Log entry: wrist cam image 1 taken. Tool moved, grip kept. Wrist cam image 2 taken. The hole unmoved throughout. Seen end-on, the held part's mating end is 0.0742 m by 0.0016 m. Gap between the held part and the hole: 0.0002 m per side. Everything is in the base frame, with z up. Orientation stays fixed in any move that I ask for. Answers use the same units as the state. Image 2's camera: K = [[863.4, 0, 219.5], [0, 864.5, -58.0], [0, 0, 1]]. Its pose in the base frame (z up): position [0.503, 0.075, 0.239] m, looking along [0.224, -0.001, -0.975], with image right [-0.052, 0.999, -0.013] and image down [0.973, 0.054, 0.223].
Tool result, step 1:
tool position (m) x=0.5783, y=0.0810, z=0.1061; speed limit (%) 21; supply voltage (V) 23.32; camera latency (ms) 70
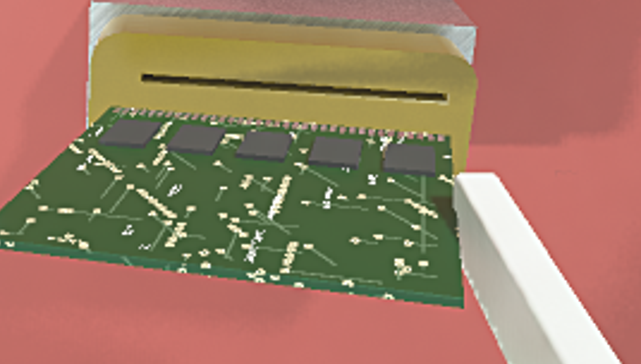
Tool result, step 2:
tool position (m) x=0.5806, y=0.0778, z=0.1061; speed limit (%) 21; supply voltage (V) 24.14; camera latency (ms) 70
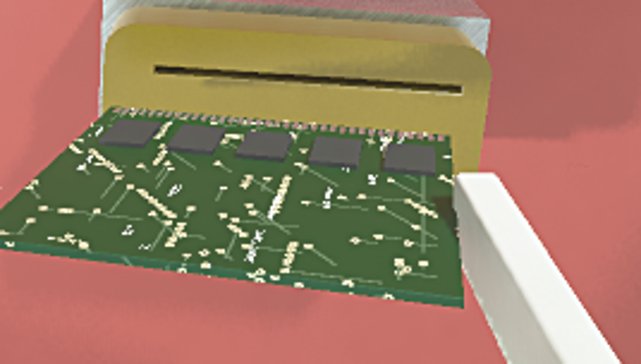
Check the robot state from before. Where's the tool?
x=0.5806, y=0.0778, z=0.1061
